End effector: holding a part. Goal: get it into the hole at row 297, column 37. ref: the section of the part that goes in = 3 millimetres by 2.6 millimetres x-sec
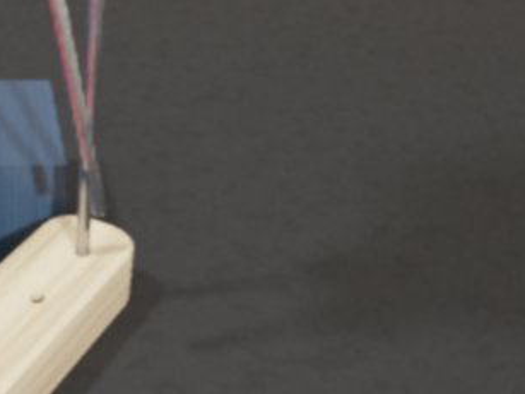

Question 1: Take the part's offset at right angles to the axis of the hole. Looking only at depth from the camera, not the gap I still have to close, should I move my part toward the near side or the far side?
Toward the far side.
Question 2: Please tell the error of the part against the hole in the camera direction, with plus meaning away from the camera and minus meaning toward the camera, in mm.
-1.3 mm
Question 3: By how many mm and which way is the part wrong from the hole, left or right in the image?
11.2 mm right
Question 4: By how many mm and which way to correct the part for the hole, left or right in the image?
11.2 mm left
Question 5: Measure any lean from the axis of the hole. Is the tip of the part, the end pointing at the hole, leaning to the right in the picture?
Yes
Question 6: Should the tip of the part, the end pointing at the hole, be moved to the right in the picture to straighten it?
No
